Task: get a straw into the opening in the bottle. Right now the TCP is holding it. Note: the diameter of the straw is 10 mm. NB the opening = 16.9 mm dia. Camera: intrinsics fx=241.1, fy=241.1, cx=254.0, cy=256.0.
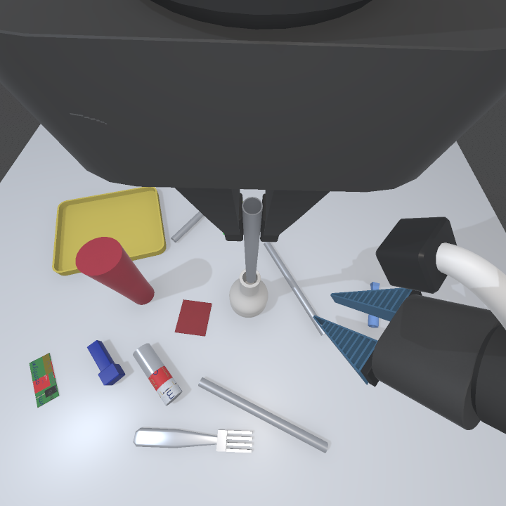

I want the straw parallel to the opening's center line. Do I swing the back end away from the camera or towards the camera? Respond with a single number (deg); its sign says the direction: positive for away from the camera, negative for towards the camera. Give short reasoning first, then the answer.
If it were straight, the straw would be seen about 22° from end-on
It's seen about 13° from end-on
Its back end leans 22 - 13 = 9° towards the camera, so its tip points away from the camera
Answer: +9

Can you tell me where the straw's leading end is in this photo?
(250, 278)

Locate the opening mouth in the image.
(250, 277)

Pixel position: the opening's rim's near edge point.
(249, 284)

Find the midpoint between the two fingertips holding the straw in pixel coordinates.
(251, 229)

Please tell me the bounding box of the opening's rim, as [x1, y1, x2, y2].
[242, 270, 257, 284]

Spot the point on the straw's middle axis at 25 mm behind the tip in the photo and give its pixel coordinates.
(251, 272)

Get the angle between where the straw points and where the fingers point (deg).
0

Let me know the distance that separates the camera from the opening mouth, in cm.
26.7 cm

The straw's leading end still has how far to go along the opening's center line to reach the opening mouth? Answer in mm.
Hard to tell at this size: roughly 0 to 9 mm. A closer look would settle it.

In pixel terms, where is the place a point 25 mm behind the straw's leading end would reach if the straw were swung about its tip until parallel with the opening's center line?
(251, 269)

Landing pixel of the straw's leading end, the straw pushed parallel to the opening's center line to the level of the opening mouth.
(250, 279)
